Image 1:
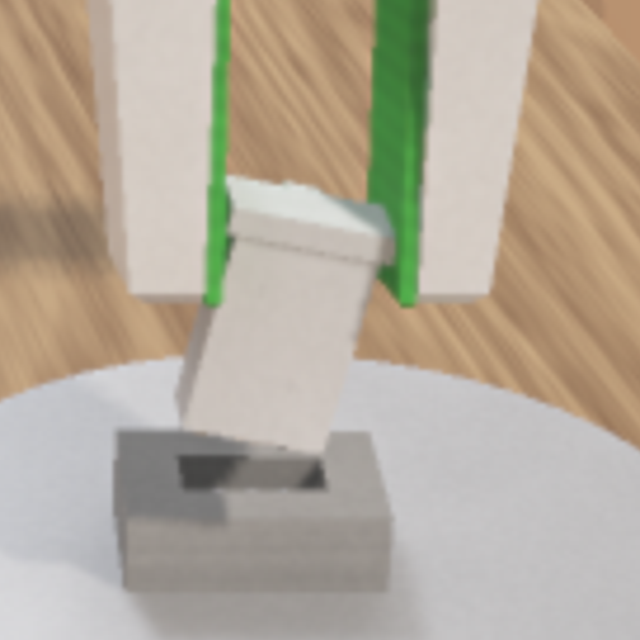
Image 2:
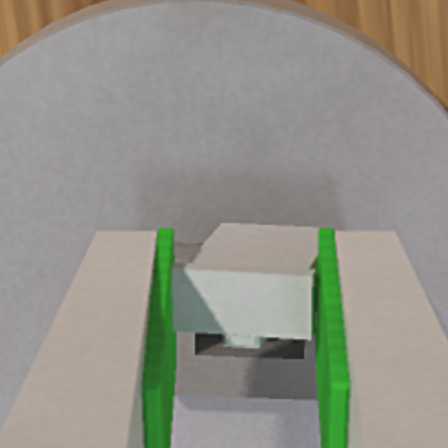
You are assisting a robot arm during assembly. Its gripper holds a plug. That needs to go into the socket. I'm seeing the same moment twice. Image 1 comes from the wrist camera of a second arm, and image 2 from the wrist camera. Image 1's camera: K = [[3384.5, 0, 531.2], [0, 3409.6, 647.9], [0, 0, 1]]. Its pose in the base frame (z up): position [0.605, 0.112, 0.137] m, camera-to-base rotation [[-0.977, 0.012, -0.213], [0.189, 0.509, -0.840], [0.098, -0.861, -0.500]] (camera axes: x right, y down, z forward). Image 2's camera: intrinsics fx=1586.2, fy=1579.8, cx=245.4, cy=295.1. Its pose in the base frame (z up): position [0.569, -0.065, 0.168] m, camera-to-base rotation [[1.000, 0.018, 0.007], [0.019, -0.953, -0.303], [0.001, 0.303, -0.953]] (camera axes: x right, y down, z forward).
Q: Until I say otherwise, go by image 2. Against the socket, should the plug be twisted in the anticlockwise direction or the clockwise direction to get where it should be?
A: clockwise

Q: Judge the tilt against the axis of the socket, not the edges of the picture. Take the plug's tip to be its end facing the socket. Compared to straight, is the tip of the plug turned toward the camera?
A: No

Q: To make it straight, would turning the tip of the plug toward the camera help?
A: Yes

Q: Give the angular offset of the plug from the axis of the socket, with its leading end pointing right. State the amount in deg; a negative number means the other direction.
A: 11

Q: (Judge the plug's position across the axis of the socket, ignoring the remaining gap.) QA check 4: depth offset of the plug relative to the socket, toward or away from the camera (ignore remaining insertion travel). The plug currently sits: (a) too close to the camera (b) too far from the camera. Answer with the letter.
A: a
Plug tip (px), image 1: (247, 427)
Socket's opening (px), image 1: (252, 473)
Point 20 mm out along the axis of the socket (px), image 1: (267, 231)
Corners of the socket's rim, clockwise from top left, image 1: (176, 455), (320, 457), (329, 491), (182, 490)
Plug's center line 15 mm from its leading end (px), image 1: (301, 241)
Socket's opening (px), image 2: (250, 331)
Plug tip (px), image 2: (277, 250)
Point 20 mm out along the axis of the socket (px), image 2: (251, 403)
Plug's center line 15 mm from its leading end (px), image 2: (246, 294)
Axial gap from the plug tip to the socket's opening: 9.7 mm
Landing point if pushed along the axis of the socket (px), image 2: (275, 223)
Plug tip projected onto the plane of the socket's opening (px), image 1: (240, 545)
